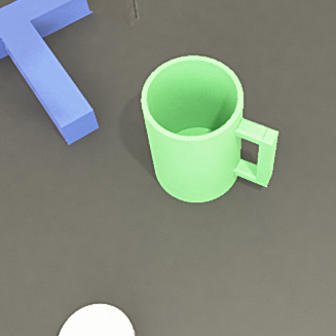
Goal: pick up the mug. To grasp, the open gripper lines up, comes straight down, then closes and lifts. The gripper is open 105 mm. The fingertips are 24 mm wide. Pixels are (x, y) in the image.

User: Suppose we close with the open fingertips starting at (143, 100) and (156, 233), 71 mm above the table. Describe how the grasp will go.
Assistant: A finger hits the mug on the way in.
